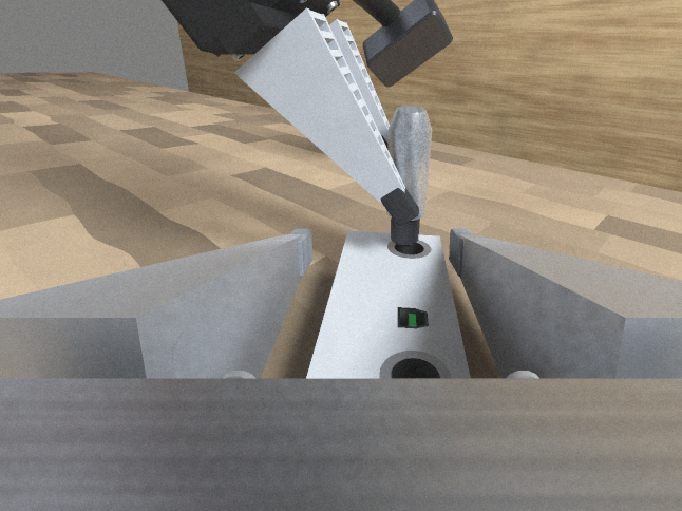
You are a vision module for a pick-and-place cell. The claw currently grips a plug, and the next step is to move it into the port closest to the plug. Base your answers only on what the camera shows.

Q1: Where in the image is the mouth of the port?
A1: (409, 247)
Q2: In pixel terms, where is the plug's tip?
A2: (404, 241)
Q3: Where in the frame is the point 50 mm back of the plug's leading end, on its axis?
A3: (410, 120)
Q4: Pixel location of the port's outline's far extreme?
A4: (409, 241)
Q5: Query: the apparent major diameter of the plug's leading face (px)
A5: 20 px
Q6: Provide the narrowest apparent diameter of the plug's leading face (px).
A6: 10 px
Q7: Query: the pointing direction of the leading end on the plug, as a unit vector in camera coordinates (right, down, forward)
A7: [-0.01, 0.85, 0.53]
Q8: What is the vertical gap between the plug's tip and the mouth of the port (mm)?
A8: 2.4 mm
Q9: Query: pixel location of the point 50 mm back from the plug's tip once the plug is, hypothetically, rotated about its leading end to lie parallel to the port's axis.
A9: (414, 117)
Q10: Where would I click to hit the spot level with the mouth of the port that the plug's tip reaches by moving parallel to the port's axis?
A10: (403, 246)
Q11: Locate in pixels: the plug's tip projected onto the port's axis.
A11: (409, 242)
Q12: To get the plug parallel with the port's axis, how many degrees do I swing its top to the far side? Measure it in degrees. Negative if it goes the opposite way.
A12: 6
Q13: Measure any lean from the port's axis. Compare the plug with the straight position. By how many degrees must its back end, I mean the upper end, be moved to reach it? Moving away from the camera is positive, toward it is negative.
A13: +6°
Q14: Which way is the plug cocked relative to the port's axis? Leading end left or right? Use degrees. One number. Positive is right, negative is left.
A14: 1
